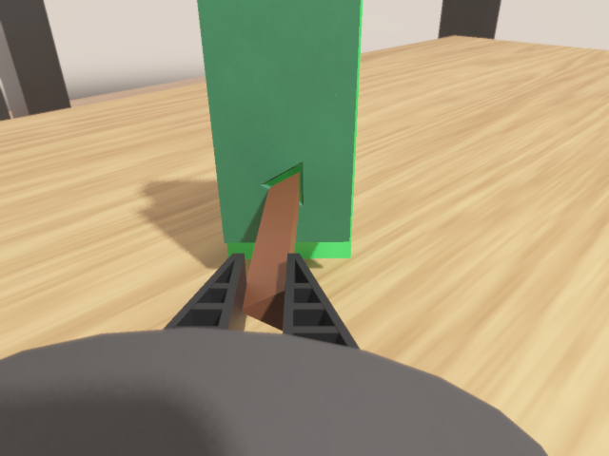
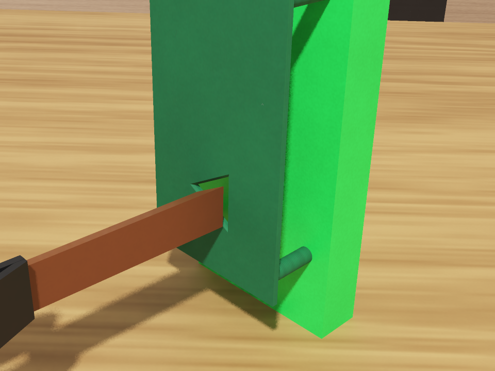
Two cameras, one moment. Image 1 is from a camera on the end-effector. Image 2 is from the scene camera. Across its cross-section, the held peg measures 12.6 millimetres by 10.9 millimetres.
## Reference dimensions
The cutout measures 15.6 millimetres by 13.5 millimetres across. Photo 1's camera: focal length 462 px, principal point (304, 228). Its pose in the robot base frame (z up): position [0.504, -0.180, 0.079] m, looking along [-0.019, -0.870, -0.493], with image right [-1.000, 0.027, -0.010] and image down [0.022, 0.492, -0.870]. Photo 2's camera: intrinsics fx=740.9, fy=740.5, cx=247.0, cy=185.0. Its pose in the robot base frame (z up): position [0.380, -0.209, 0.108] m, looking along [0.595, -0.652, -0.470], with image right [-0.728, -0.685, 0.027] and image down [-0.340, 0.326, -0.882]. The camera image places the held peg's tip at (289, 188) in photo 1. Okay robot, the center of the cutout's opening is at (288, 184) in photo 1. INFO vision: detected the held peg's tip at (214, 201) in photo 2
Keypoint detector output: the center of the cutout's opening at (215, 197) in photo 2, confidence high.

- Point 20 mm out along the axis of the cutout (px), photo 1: (287, 210)
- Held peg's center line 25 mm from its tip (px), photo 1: (283, 221)
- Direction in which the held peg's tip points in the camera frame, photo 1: [0.04, -0.49, 0.87]
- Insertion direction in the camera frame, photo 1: [0.00, -0.49, 0.87]
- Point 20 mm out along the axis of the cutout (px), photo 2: (157, 222)
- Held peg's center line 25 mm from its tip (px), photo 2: (139, 233)
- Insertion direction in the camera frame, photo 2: [0.70, -0.32, 0.64]
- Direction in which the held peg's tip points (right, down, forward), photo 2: [0.73, -0.30, 0.61]
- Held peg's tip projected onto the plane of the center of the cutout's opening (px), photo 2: (215, 201)
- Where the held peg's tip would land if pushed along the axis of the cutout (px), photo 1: (289, 187)
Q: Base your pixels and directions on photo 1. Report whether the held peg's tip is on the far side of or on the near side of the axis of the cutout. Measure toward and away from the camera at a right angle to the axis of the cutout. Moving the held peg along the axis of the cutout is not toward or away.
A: Far side
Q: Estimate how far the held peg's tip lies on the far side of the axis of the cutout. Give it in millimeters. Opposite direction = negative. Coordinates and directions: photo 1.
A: 1
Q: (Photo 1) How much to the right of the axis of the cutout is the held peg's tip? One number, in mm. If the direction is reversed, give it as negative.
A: 0
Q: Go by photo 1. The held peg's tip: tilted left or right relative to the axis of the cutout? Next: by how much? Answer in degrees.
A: 2° right
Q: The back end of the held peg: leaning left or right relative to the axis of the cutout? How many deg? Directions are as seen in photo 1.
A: 2° left
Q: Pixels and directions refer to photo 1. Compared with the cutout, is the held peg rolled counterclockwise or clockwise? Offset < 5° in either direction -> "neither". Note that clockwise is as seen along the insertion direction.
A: neither
